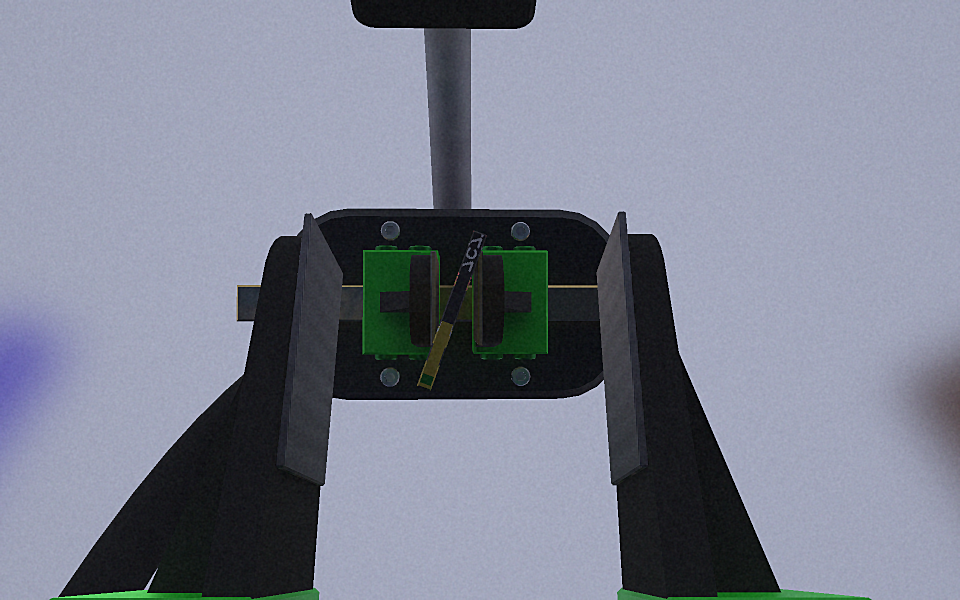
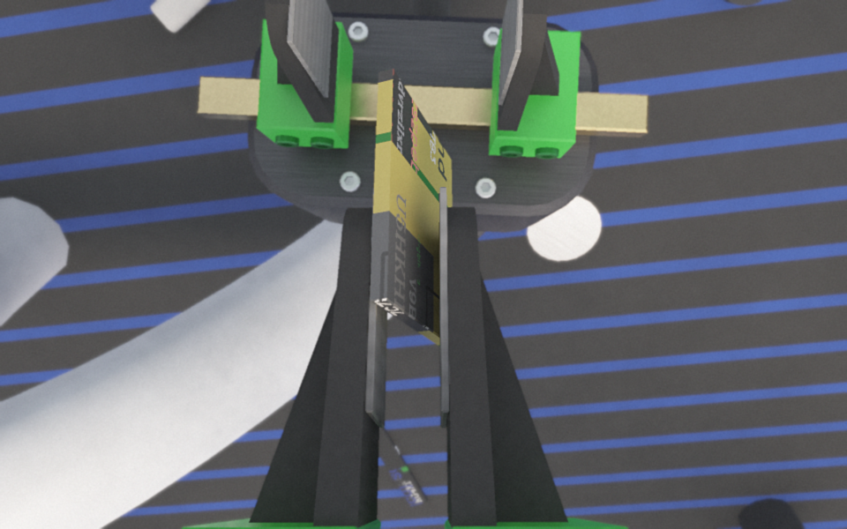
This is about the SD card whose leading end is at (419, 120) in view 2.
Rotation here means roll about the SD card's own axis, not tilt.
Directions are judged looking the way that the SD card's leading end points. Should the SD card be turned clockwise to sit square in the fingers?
Yes
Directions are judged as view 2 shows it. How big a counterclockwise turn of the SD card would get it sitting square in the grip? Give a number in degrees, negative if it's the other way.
-20.0
